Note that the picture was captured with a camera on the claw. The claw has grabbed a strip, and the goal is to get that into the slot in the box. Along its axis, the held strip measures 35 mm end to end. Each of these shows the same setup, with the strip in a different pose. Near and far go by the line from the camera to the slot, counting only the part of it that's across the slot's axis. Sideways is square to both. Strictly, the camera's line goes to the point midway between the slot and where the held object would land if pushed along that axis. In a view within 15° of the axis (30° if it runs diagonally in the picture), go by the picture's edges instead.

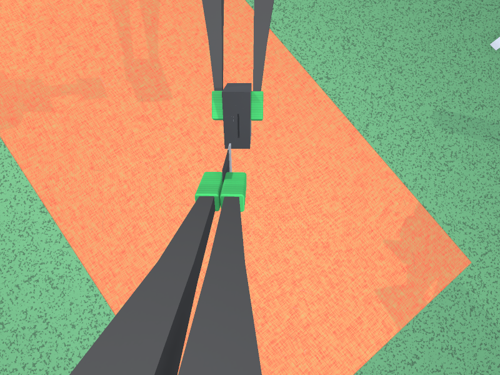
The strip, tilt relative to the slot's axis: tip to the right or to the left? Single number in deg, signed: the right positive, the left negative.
0
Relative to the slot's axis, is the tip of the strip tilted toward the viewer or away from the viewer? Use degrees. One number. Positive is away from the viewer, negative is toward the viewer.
0
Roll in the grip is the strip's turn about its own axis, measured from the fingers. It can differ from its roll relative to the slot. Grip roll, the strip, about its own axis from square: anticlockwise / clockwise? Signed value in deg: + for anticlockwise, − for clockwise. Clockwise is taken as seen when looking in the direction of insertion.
0
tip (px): (230, 158)

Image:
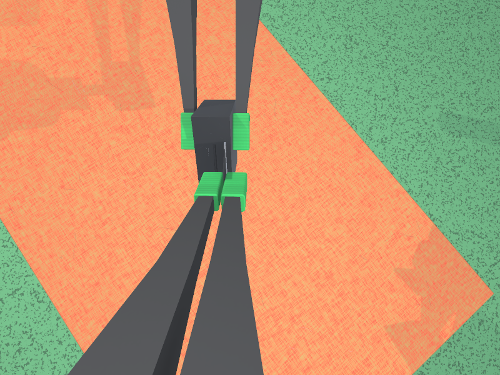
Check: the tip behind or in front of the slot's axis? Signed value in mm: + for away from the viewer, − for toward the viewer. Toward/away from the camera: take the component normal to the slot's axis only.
-4
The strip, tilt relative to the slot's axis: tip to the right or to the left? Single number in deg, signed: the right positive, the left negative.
-6
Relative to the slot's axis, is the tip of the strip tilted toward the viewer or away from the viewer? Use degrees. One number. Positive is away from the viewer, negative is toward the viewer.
0
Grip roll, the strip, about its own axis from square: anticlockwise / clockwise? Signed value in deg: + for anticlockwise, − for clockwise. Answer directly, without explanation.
0
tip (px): (225, 157)

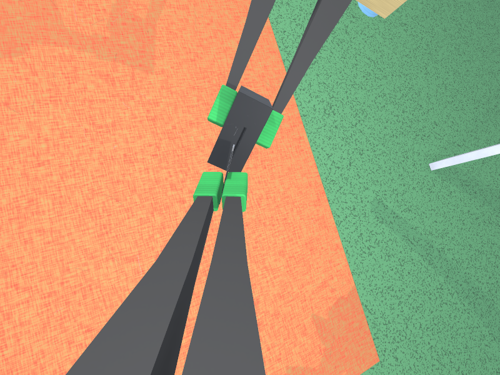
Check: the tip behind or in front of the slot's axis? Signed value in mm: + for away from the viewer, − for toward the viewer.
10
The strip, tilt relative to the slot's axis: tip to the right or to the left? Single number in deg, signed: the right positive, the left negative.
1
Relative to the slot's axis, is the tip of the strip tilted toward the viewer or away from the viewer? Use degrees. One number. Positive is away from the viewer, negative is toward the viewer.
-4
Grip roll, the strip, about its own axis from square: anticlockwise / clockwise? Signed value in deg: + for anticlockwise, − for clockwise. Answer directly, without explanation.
-15
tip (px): (230, 159)

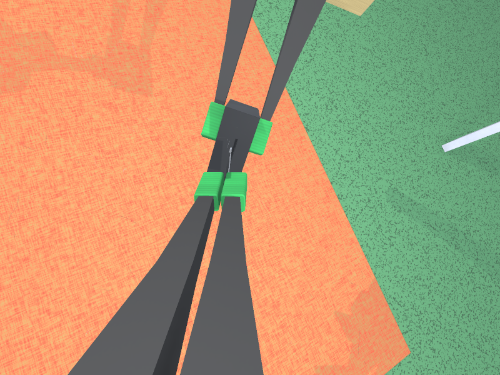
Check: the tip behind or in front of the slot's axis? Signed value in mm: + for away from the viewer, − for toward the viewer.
3
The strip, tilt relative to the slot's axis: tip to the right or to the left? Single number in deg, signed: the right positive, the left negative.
0
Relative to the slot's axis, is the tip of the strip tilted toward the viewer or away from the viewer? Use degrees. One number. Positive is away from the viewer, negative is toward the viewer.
0
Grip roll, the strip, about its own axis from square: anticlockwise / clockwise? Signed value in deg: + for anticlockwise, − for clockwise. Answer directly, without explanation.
-7
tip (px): (229, 162)

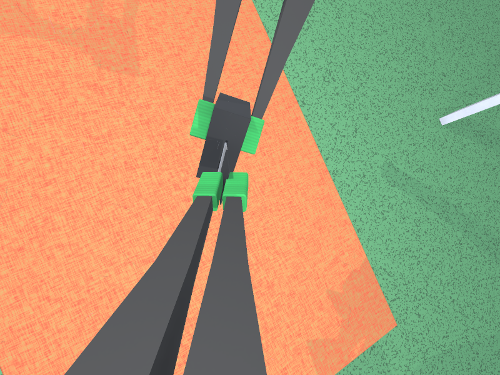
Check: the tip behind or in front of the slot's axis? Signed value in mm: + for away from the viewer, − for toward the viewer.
0
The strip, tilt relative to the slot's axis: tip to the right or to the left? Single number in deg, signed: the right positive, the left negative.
-7
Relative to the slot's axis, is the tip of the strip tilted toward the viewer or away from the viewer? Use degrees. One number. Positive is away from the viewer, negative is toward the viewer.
-1
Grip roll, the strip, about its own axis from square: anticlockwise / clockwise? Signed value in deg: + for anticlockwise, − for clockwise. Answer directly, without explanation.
-16
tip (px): (222, 157)

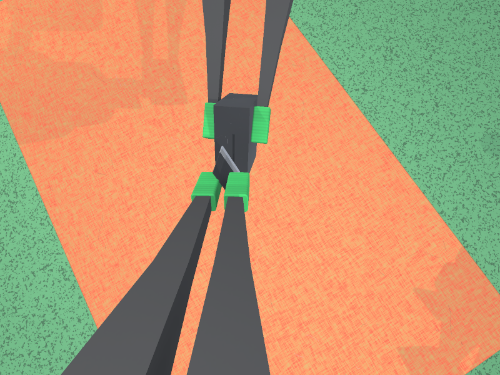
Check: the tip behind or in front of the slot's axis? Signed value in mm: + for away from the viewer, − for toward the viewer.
2
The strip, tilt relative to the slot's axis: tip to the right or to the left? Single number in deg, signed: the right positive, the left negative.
-7
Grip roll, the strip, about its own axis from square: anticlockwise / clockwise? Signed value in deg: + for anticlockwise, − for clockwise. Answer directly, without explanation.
31
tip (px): (231, 159)

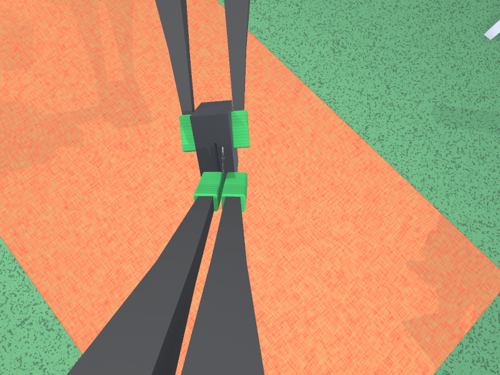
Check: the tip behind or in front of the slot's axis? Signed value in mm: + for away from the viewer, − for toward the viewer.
0
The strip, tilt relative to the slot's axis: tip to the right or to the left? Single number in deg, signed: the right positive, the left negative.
-5
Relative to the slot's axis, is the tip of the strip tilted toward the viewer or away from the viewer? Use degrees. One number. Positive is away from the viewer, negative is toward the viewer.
5
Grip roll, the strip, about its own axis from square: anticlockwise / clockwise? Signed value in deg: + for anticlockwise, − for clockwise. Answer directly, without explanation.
0
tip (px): (223, 162)

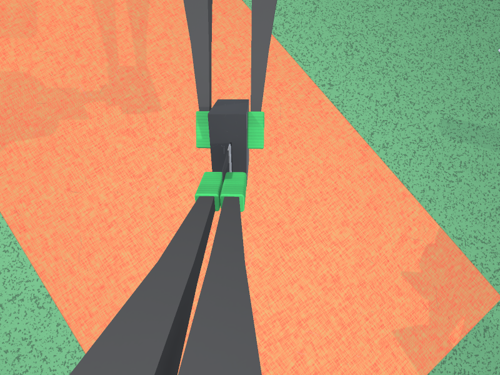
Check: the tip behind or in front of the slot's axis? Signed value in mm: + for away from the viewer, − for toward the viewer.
0
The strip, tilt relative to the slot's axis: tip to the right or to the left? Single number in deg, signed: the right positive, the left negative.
0
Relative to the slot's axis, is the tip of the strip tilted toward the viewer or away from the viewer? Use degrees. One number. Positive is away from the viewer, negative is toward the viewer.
0
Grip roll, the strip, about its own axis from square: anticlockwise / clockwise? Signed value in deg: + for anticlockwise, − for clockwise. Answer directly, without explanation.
0
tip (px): (230, 159)
